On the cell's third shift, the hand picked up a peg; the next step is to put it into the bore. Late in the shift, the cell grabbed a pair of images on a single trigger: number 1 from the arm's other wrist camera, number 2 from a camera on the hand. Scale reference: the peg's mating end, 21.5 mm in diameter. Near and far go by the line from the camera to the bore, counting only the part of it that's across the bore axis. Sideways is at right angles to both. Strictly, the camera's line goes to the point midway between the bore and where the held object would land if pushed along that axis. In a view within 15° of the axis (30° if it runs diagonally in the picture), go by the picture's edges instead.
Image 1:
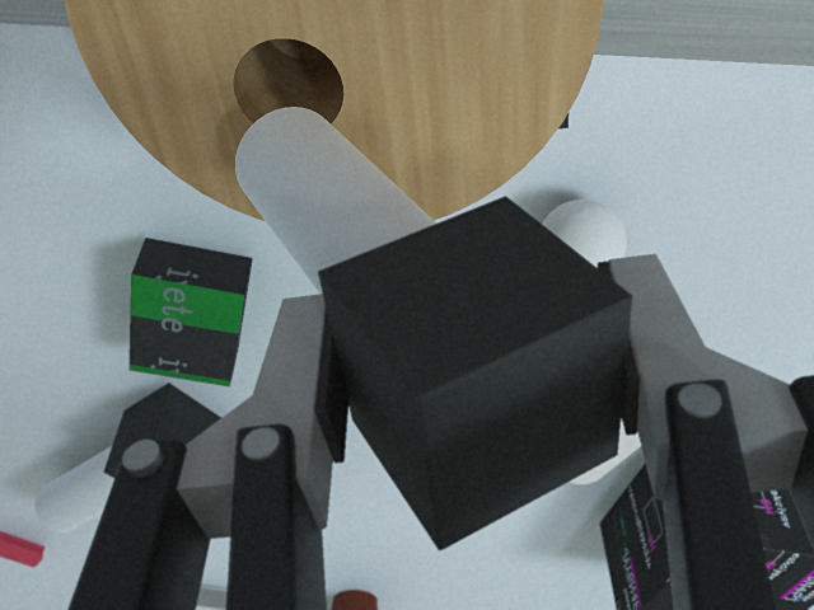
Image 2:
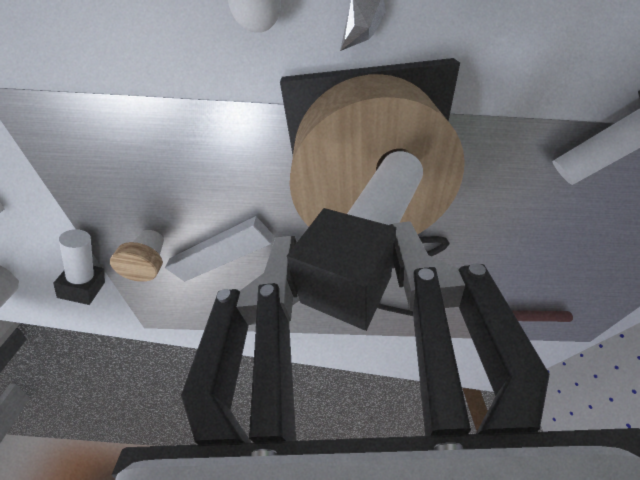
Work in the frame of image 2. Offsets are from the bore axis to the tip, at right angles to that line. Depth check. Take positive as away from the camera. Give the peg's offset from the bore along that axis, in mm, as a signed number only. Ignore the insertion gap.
-6
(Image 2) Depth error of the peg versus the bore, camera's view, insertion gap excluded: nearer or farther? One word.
nearer
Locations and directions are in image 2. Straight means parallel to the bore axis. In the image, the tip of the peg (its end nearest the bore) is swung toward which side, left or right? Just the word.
right
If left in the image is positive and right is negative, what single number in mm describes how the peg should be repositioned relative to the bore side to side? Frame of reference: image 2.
+2 mm
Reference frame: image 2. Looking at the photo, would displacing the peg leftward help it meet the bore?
Yes
